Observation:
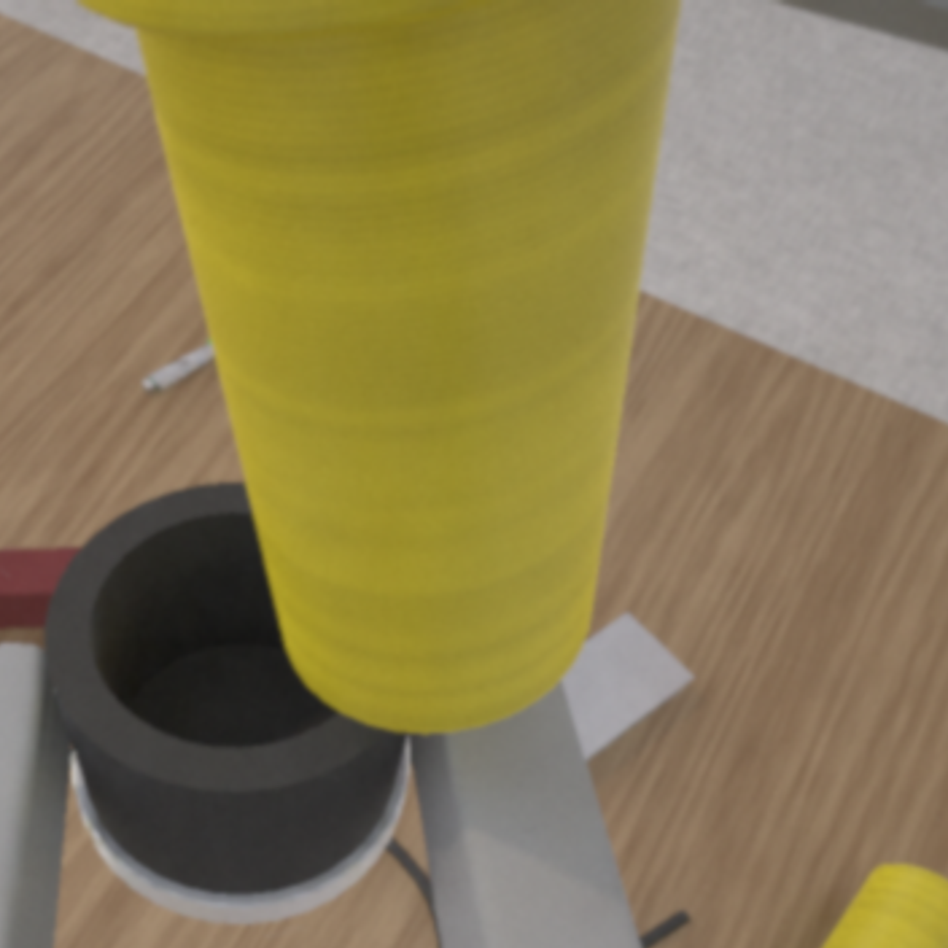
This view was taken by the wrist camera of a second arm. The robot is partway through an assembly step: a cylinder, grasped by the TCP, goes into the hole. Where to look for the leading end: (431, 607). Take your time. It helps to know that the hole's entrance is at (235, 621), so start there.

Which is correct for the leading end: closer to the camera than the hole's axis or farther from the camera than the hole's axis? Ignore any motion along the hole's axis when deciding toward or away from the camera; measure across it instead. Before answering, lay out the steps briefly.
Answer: Leading end at (431, 607), hole at (235, 621)
Gap along the axis ≈ 12.1 mm
Pushed straight in, it lands at (415, 676)
Its miss has a component of 39.7 px closer to the camera
Scale that way ≈ 7.42 px/mm
Offset = 39.7 / 7.42 = 5.4 mm
So: closer

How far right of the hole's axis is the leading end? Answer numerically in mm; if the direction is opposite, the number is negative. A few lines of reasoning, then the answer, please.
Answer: Leading end at (431, 607), hole at (235, 621)
Gap along the axis ≈ 12.1 mm
Pushed straight in, it lands at (415, 676)
Its miss has a component of 184.4 px right
Scale that way ≈ 9.14 px/mm
Offset = 184.4 / 9.14 = 20.2 mm
So: 20.2

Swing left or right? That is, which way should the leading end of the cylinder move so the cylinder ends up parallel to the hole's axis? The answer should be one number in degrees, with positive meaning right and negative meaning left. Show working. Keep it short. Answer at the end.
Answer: Leading end at (431, 607)
50 mm back along its center line: (402, 46)
If it were straight, that would be at (562, 48)
The difference has a component of 157.6 px left
At about 18.02 px/mm, that's 157.6 / 18.02 = 8.7 mm
Its rear end leans asin(8.7 / 50) = 10° that way, so its leading end points right
So: -10

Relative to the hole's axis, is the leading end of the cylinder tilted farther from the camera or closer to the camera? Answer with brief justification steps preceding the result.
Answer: If it were straight, the cylinder would be seen about 39° from end-on
It's seen about 40° from end-on
Its rear end leans 40 - 39 = 1° farther from the camera, so its leading end points closer to the camera
So: closer
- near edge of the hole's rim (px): (216, 747)
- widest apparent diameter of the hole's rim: 292 px
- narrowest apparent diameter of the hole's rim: 234 px
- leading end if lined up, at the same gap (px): (232, 549)
